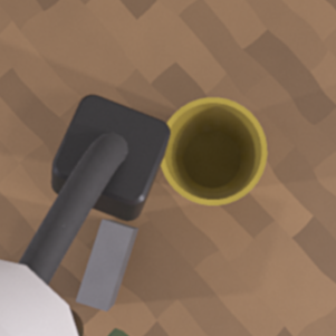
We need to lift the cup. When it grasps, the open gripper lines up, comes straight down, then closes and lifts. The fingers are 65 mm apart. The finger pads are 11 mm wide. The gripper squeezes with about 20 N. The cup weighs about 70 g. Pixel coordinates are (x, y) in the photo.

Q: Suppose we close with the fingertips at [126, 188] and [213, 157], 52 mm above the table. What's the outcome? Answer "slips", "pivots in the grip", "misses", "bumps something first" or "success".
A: success
